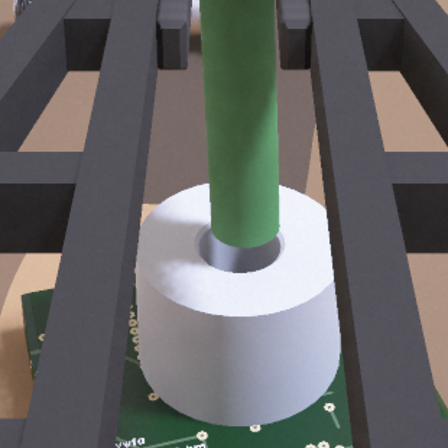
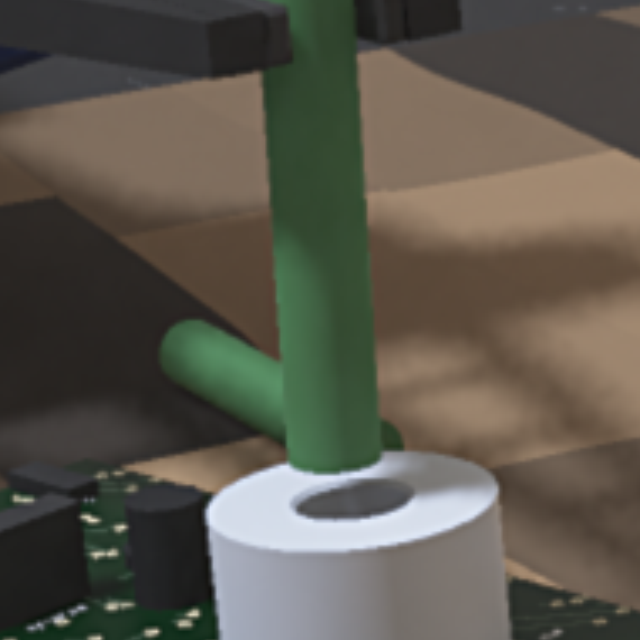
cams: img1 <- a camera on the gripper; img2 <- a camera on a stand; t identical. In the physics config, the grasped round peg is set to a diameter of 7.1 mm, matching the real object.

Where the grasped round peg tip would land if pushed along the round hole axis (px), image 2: (339, 497)
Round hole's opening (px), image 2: (352, 499)
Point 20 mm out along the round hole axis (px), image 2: (326, 244)
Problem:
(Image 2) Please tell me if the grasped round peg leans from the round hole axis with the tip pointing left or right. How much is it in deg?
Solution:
2° left
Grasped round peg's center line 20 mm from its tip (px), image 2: (318, 201)
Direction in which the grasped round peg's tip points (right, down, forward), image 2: [0.06, 0.96, 0.28]
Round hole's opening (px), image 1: (239, 242)
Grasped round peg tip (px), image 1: (245, 225)
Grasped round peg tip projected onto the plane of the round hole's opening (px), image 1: (245, 249)
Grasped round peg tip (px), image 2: (335, 459)
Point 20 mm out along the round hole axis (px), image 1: (240, 78)
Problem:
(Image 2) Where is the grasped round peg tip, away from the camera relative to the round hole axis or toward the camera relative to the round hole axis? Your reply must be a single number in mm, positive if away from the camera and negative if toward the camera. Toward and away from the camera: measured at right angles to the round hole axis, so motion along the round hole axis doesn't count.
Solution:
0.7
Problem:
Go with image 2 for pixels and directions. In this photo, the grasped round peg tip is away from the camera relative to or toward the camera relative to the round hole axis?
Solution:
Away
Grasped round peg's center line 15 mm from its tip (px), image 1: (240, 101)
